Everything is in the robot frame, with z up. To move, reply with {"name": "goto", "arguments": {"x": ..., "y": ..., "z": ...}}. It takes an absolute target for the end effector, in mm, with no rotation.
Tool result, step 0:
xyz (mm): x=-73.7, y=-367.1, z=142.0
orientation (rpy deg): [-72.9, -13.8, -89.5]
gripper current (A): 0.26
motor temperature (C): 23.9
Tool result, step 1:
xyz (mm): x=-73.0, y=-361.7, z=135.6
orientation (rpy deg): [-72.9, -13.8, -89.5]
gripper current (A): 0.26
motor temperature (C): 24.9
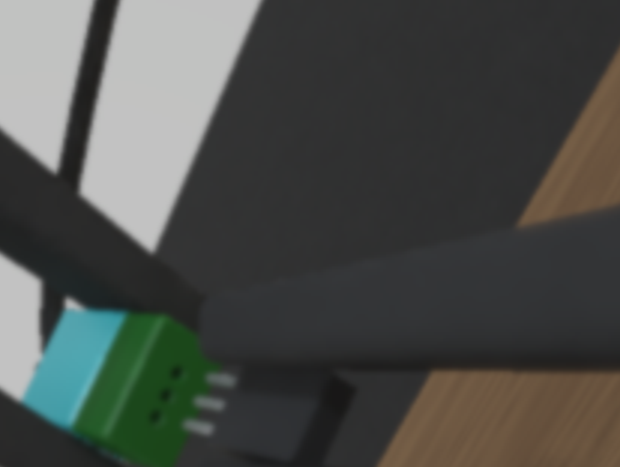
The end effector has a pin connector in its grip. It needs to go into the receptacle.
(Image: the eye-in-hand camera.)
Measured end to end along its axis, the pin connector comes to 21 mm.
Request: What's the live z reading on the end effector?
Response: 135.6 mm

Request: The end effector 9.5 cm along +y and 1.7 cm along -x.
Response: {"name": "goto", "arguments": {"x": -90.0, "y": -266.7, "z": 135.6}}
